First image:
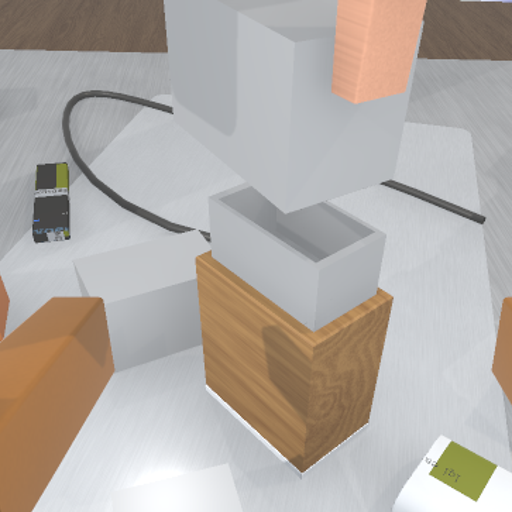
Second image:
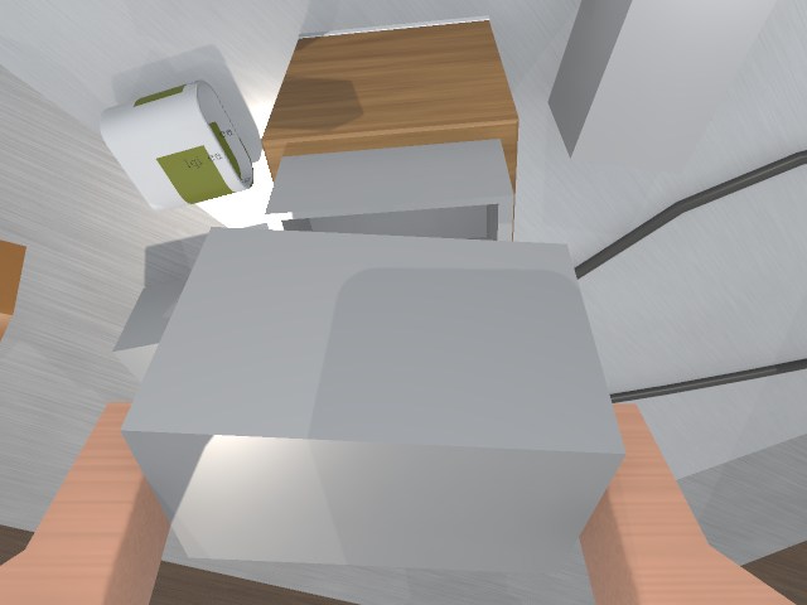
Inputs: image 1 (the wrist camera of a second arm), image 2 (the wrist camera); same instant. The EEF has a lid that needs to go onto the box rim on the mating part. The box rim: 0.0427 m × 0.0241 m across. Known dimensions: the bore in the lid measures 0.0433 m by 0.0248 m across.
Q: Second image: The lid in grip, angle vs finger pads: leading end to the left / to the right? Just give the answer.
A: Right

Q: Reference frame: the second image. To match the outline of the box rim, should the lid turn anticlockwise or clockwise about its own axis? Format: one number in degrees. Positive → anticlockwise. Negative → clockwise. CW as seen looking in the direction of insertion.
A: +8

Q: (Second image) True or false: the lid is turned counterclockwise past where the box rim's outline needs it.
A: False

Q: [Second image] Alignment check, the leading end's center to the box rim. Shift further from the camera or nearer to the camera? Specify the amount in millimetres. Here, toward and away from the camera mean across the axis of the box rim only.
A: 6.4 mm further

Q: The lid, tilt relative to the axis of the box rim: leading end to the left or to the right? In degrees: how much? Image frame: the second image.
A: 1 degree right

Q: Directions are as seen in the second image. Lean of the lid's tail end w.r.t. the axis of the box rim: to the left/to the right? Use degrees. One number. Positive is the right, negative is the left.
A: -1
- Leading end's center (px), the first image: (278, 149)
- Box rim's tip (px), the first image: (294, 215)
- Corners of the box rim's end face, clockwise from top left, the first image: (207, 196), (275, 171), (386, 234), (319, 270)
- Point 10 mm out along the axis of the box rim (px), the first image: (296, 180)
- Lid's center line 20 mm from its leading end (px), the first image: (282, 59)
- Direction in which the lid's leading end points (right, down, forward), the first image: [-0.07, 0.72, 0.69]
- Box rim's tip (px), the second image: (394, 259)
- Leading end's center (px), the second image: (387, 310)
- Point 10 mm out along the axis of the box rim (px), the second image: (393, 296)
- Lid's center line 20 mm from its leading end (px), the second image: (379, 421)
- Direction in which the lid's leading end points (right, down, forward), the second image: [0.03, -0.69, 0.72]
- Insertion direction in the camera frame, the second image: [0.00, -0.69, 0.72]
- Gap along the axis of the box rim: 19.9 mm
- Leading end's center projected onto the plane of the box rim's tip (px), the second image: (390, 231)
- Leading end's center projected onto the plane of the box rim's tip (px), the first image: (276, 223)

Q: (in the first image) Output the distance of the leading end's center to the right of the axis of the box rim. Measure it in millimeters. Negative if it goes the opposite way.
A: -4.6

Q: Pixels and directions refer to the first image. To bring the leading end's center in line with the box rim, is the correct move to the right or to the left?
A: Right
